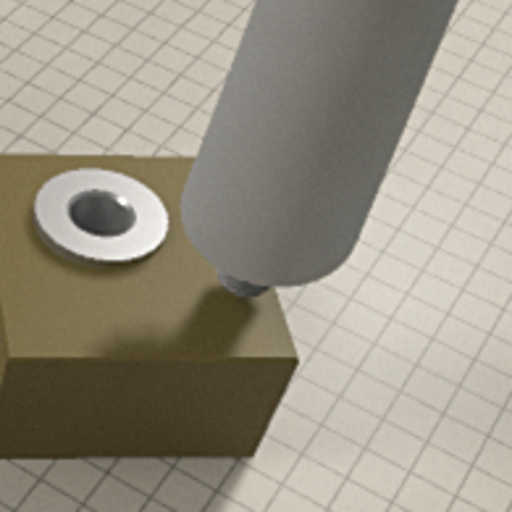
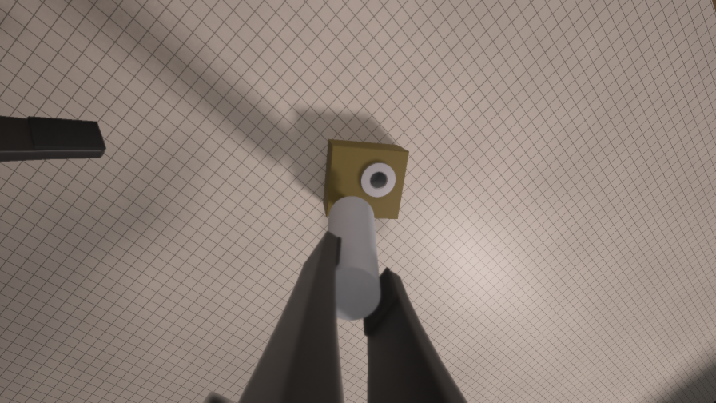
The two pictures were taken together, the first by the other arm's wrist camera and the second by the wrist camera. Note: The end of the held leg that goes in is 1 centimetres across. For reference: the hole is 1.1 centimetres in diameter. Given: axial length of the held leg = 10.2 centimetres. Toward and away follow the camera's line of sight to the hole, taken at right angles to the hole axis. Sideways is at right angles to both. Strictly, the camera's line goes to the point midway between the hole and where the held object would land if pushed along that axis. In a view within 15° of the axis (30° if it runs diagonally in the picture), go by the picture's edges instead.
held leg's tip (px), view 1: (245,274)
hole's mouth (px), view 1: (101,213)
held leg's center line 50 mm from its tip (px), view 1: (330,62)
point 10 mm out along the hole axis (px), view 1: (113,168)
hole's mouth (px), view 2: (378,180)
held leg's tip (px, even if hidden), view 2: (351,210)
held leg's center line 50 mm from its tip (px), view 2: (351,237)
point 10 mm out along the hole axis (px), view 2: (382,184)
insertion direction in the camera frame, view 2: [-0.17, -0.33, 0.93]
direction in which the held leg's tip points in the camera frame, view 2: [0.00, -0.22, 0.98]
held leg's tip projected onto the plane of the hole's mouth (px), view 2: (351,210)
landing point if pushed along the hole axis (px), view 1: (243,278)
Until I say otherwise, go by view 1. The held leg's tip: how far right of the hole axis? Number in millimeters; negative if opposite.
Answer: +26
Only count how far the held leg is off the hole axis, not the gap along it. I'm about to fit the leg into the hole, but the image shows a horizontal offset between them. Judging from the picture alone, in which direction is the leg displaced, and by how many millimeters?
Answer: Right, 26 mm.
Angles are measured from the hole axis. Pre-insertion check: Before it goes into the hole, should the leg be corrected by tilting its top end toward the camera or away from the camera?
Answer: Its top end should be tilted 12° away from the camera.
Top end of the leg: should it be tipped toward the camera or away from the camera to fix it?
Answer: away
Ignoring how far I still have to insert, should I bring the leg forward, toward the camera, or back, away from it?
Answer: I should bring it back.
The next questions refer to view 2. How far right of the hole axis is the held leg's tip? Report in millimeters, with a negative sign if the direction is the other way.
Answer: -18
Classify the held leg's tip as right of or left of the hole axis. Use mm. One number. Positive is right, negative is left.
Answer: -18
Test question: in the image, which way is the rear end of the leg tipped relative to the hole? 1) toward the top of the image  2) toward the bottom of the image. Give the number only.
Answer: 1
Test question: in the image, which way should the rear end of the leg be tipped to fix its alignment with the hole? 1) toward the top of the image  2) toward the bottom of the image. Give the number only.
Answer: 2
